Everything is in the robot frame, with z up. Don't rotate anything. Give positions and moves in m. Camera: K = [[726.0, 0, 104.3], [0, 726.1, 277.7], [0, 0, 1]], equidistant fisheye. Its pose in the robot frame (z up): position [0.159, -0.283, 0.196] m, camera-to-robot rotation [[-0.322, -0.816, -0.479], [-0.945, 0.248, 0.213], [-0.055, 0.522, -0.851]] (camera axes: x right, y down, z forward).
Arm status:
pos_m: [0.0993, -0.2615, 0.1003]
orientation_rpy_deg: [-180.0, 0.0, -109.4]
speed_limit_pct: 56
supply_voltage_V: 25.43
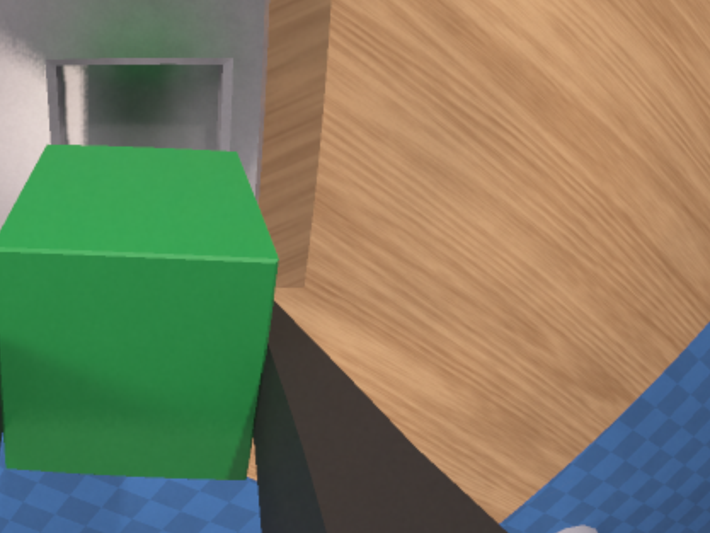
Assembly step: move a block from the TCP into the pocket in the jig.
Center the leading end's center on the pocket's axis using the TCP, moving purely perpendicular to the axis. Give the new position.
[0.1065, -0.2637, 0.1003]
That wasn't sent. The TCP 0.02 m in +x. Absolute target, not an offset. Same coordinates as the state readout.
[0.1193, -0.2615, 0.1003]
